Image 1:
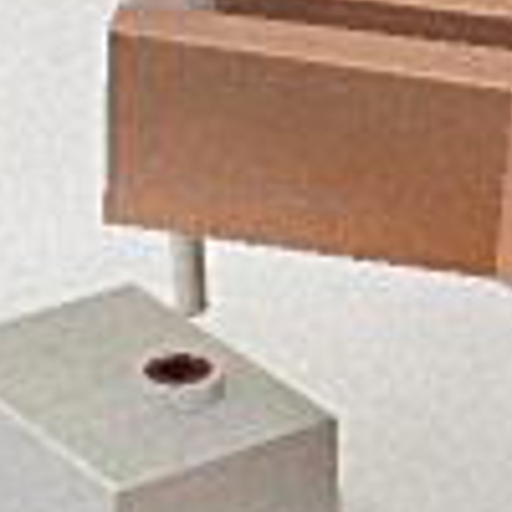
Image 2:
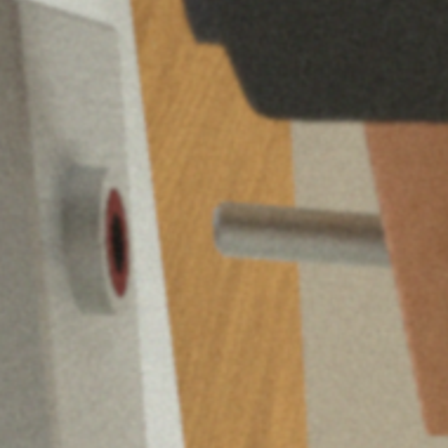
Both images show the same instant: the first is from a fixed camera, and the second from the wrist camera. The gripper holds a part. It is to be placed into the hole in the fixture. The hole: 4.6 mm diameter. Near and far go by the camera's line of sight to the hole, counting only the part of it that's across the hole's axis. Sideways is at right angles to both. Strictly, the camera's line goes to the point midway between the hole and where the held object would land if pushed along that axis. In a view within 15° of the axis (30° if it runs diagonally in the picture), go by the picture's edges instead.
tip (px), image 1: (192, 311)
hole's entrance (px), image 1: (178, 369)
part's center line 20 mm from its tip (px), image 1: (180, 148)
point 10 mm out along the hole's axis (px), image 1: (173, 291)
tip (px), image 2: (215, 228)
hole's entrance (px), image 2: (117, 243)
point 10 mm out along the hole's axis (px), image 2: (247, 253)
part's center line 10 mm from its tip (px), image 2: (345, 238)
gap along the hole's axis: 7.8 mm
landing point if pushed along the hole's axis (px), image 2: (111, 220)
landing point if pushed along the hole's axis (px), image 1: (195, 372)
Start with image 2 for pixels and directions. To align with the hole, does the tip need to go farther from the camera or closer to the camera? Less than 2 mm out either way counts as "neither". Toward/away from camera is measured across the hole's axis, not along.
neither
